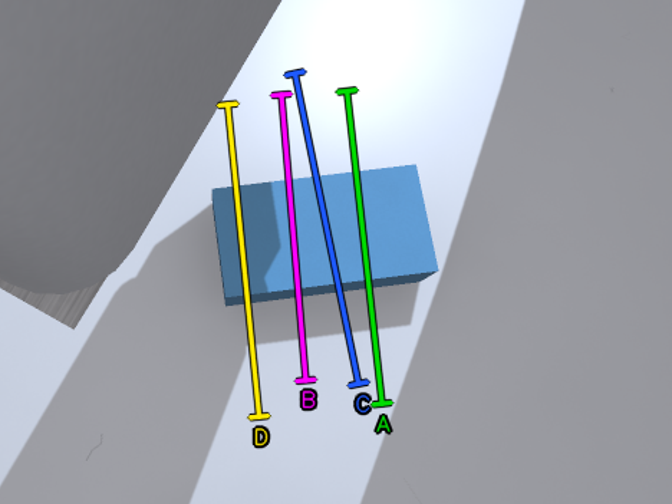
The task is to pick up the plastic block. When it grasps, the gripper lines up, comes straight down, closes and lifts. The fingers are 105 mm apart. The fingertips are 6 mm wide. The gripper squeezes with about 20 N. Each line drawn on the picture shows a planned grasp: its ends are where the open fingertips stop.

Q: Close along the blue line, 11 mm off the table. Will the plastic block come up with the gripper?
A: Yes.
